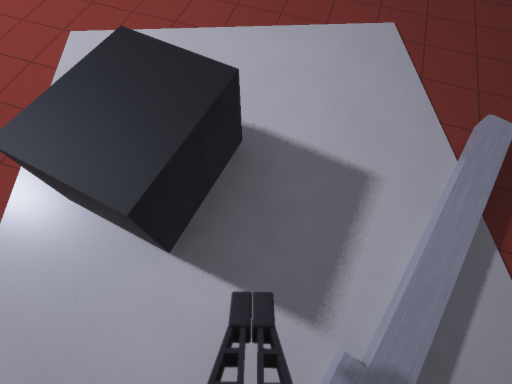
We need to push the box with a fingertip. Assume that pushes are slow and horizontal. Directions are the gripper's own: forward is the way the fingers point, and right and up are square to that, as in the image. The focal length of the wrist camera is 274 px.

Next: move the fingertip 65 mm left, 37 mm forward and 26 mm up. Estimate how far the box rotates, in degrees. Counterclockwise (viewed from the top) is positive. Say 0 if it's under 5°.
-18

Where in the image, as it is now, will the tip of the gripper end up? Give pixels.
(115, 193)

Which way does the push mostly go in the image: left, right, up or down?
left

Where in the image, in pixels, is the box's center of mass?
(145, 140)

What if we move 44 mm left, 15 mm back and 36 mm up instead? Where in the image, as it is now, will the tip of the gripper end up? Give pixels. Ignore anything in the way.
(96, 249)

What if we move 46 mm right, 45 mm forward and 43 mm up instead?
(356, 159)
